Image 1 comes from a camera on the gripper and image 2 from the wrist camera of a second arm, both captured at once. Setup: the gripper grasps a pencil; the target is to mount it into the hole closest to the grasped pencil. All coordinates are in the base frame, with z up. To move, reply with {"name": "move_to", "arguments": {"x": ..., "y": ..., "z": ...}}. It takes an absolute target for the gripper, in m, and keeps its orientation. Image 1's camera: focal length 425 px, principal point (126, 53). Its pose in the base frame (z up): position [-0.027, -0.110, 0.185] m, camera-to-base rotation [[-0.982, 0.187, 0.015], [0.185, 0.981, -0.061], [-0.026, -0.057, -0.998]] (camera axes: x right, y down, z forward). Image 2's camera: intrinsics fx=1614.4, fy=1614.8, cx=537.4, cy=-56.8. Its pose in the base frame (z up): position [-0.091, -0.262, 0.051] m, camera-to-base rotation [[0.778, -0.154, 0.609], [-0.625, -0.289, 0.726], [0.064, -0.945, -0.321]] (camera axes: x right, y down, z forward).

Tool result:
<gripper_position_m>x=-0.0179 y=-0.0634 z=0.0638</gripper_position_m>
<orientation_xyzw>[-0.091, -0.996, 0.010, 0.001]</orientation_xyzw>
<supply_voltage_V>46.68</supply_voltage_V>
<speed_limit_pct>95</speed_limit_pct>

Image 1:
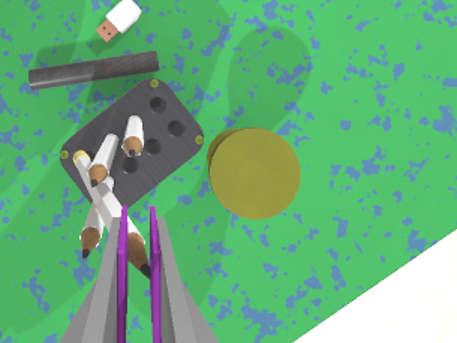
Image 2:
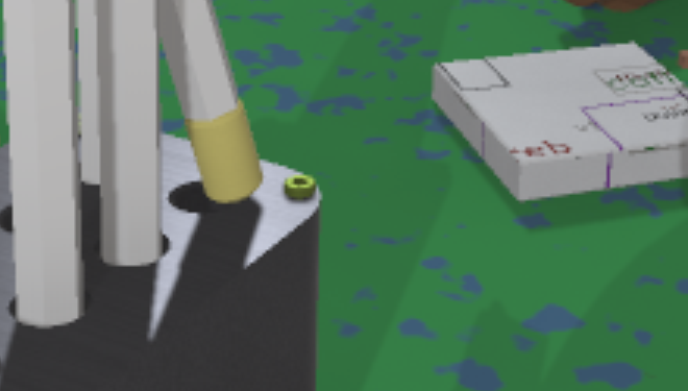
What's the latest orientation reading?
[-0.091, -0.996, 0.010, 0.001]
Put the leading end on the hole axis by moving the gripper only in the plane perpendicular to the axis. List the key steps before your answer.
Now at x=-0.0179 y=-0.0634 z=0.0638
Move by x=-0.0041 y=0.0023 z=0.0000
x: -0.0179 - 0.0041 = -0.0220
y: -0.0634 + 0.0023 = -0.0611
z: 0.0638 + 0.0000 = 0.0638
=> {"name": "move_to", "arguments": {"x": -0.0220, "y": -0.0611, "z": 0.0638}}
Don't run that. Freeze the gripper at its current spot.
{"name": "move_to", "arguments": {"x": -0.0179, "y": -0.0634, "z": 0.0638}}
